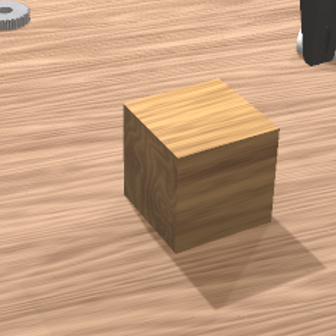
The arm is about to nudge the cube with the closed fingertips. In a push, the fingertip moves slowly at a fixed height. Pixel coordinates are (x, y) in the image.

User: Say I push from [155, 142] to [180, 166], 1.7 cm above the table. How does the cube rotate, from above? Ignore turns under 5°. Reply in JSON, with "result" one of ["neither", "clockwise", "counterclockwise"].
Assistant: {"result": "neither"}
